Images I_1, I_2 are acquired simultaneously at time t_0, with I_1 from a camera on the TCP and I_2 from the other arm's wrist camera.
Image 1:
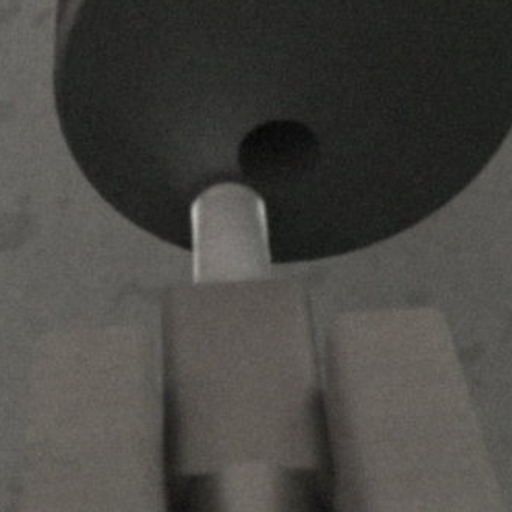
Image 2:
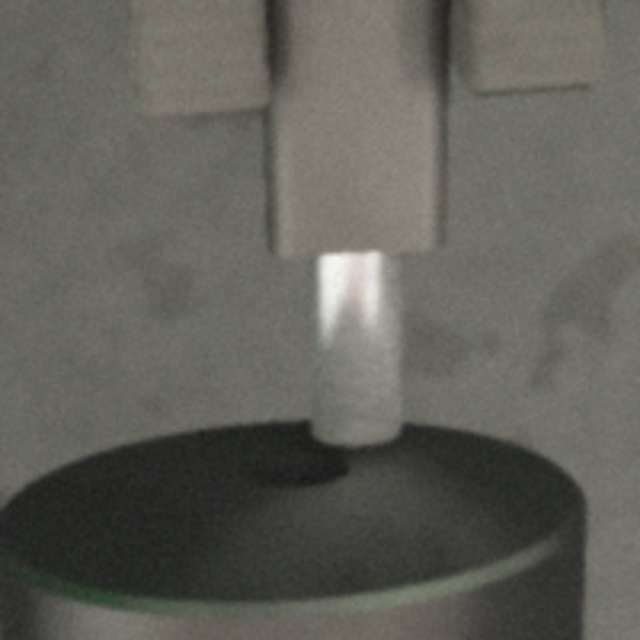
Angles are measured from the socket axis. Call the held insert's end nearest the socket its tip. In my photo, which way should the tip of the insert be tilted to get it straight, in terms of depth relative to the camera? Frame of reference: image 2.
Toward the camera

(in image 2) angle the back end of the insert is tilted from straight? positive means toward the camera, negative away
+2°

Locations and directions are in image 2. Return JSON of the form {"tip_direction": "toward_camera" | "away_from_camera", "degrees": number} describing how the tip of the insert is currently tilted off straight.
{"tip_direction": "away_from_camera", "degrees": 2}

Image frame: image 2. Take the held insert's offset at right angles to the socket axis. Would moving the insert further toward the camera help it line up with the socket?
Yes

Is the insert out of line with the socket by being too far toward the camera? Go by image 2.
No

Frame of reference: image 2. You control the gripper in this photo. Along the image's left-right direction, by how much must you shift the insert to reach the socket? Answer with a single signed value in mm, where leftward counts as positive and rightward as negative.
+4.4 mm

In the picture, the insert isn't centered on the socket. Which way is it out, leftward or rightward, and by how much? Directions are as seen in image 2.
Rightward, 4.4 mm

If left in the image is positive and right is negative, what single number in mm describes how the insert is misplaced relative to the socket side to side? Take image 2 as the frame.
-4.4 mm
